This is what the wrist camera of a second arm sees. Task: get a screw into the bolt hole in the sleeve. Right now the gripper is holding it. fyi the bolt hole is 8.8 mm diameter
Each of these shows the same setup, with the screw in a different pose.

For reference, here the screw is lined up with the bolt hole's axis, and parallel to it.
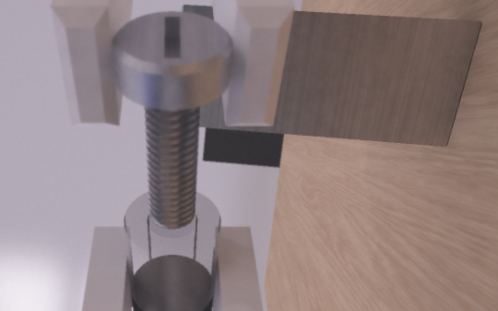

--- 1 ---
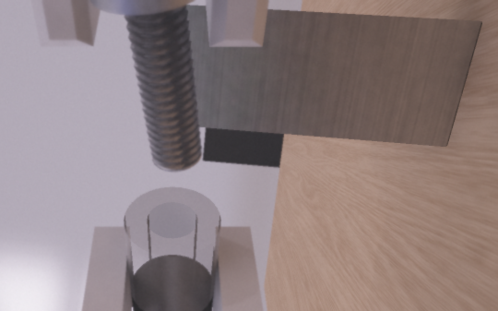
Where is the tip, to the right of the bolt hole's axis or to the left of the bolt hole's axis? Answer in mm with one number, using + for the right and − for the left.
1
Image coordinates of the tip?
(177, 156)

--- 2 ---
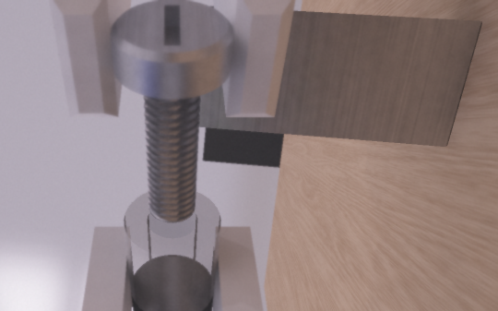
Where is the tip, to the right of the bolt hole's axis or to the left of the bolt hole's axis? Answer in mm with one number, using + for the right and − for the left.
0
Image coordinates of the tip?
(172, 207)
